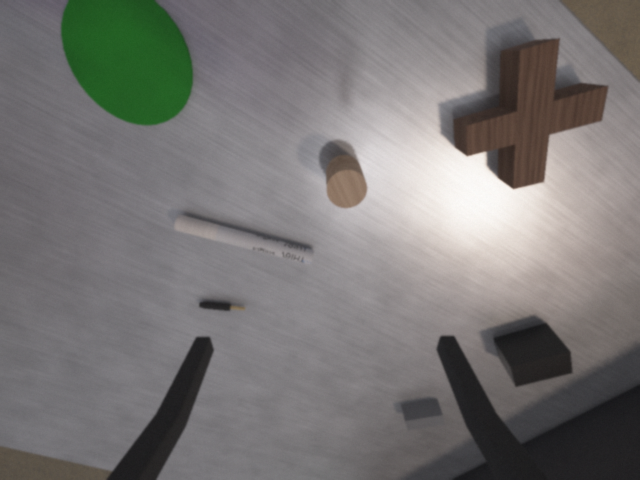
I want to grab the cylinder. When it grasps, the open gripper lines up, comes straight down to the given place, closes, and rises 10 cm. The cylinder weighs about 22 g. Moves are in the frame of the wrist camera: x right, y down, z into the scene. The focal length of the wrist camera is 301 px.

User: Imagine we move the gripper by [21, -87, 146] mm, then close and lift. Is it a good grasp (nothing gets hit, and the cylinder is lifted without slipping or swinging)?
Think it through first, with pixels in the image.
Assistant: Open fingertips: [294, 189] and [396, 188]
Their height above the table: 21 mm
Way in: clear.
The fingers overlap it by 20 mm from their tips.
Width at the pads: 31 mm
Once gripped, the pads press on it about 10° from head-on.
Weight: about 22 g
Center of mass: [345, 180], 8 mm horizontally from the middle of where it's gripped
The pads can hold that.
Answer: Yes.

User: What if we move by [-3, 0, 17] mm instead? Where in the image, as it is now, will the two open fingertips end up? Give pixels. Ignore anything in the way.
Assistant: [220, 331] and [417, 330]

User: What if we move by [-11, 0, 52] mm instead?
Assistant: [225, 312] and [382, 311]

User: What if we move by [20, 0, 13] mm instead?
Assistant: [266, 333] and [469, 332]

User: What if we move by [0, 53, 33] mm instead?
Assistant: [235, 426] and [412, 426]

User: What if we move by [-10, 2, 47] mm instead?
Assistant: [223, 318] and [386, 317]

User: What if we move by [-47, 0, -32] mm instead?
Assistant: [17, 380] and [321, 380]

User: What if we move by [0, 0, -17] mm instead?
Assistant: [194, 361] and [457, 360]

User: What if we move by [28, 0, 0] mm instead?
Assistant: [280, 343] and [507, 343]
